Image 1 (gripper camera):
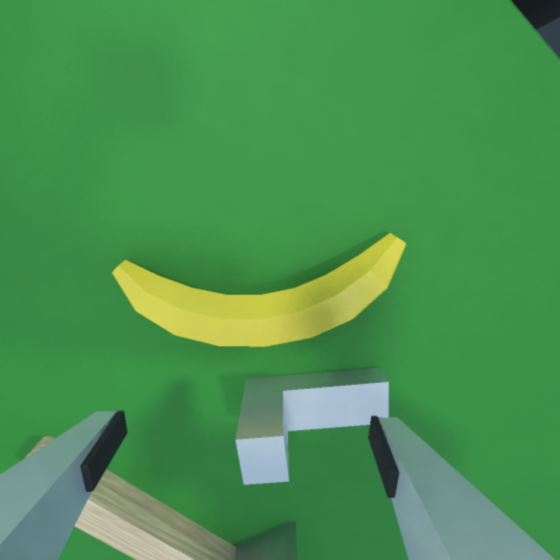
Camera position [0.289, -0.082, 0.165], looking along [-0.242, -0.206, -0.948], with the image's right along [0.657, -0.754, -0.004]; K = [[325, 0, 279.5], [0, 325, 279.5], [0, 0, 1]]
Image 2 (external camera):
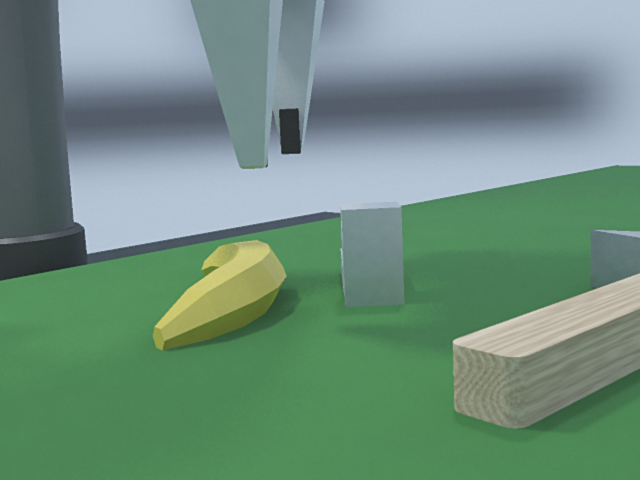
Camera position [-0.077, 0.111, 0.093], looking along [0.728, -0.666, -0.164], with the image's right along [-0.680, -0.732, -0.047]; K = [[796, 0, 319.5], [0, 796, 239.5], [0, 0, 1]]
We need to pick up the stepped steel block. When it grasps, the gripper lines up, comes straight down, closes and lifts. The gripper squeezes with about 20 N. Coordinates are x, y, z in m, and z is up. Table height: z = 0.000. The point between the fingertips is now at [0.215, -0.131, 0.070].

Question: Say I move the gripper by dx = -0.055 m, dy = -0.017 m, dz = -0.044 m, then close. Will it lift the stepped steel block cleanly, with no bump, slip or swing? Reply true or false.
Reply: true

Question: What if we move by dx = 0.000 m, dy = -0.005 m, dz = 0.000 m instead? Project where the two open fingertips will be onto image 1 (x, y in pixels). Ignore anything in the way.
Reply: [139, 429] and [379, 434]

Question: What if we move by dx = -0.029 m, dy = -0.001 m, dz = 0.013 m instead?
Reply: [67, 501] and [321, 506]

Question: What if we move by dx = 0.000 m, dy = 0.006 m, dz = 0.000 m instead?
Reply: [111, 411] and [356, 416]

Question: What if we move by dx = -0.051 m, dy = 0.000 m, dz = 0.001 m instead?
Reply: [55, 501] and [277, 505]
